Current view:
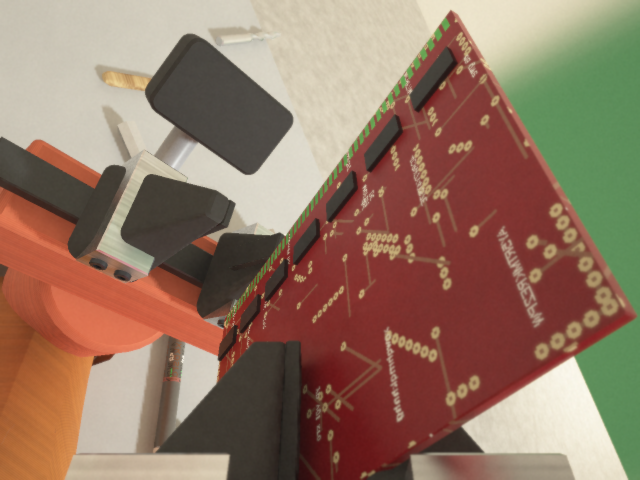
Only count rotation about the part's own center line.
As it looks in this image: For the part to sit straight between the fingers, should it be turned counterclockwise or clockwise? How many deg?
30° counterclockwise
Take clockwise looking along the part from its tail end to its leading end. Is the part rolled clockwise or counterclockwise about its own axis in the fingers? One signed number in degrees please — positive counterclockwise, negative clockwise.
-30
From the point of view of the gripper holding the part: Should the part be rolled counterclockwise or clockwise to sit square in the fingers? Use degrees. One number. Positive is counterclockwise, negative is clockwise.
+30
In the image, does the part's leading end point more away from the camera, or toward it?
away
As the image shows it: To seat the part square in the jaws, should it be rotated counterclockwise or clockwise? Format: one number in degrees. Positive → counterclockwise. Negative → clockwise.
+30
